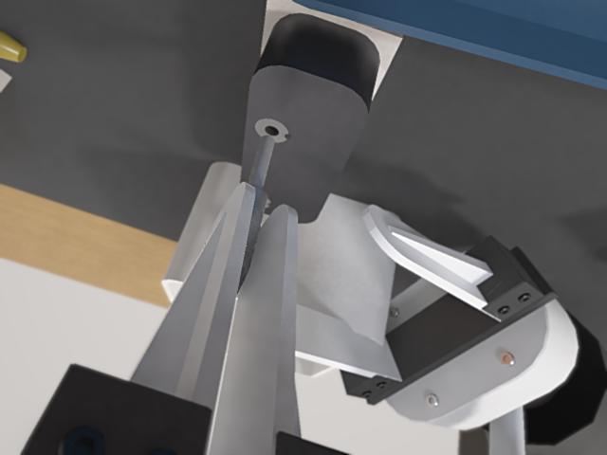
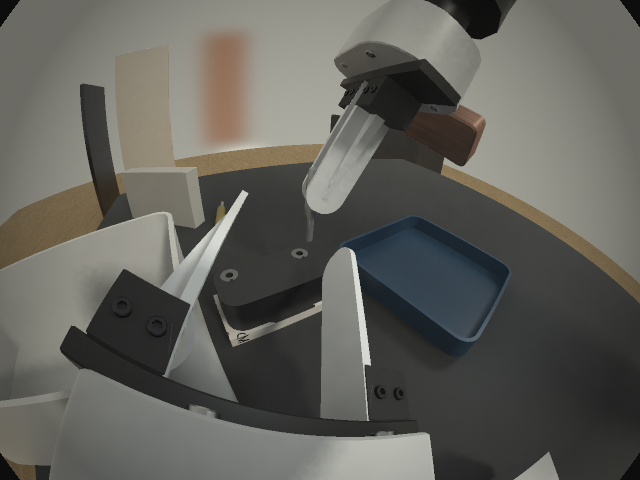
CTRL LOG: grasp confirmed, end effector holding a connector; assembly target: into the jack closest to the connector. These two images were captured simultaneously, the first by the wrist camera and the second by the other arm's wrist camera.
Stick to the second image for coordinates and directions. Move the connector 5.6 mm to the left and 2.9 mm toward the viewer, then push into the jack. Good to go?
Not yet. Swing the connector's tail end 3° away from the viewer, pivoting on its tip. Then make that move, and slide it straight in.
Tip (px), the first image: (268, 138)
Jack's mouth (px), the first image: (271, 130)
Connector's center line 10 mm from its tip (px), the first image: (260, 168)
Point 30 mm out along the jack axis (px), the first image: (241, 217)
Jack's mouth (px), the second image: (299, 253)
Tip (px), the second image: (309, 240)
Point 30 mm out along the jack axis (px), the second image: (300, 208)
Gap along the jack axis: 7.7 mm
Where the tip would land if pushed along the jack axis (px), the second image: (308, 250)
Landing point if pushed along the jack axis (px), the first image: (275, 117)

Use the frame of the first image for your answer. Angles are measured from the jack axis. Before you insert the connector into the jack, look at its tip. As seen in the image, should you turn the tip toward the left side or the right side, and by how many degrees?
The right side, 4 degrees

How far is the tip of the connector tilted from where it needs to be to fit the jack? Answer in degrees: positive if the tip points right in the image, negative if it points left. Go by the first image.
-4°
